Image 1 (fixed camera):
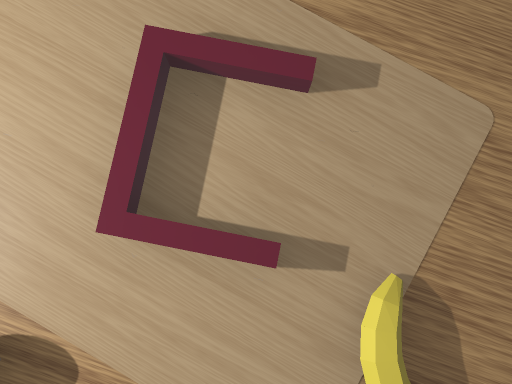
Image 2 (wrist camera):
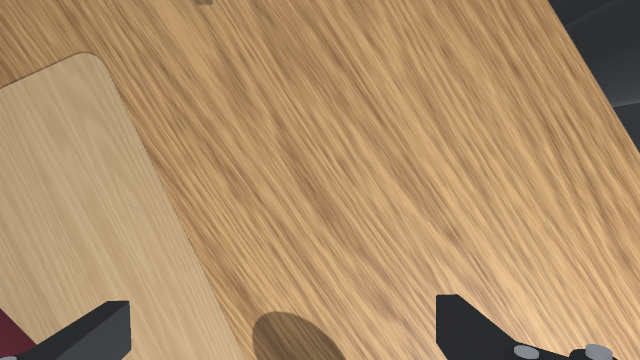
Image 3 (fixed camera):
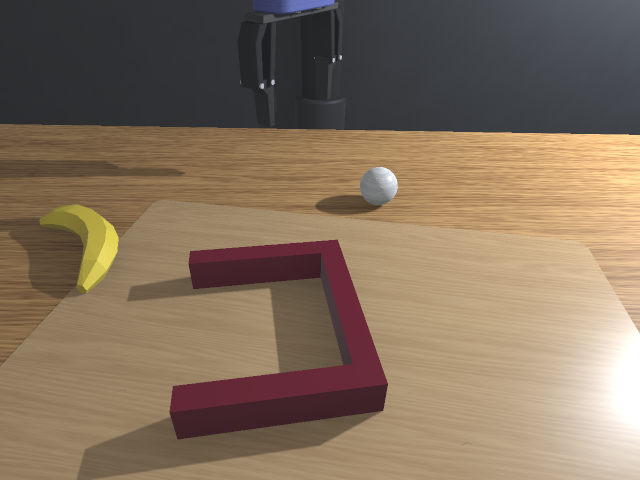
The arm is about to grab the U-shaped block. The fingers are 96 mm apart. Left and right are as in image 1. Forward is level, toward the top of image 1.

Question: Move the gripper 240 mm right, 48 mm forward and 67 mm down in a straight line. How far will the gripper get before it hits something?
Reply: All the way
